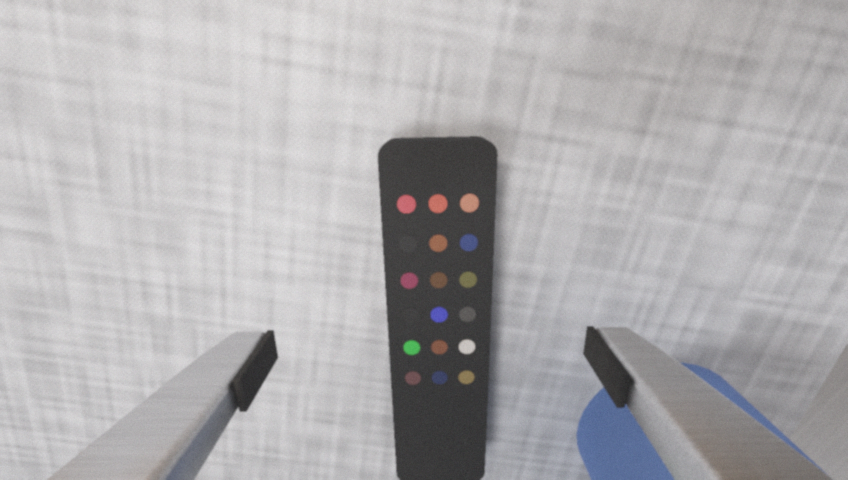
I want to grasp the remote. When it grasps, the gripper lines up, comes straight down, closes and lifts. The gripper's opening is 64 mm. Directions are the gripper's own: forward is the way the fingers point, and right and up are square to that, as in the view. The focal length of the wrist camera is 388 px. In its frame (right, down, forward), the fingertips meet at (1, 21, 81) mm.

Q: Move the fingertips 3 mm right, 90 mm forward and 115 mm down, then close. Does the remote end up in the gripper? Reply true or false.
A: true

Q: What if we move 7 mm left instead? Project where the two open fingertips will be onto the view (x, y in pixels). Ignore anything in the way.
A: (241, 343) and (548, 340)

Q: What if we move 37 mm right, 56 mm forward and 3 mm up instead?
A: (442, 238) and (631, 235)
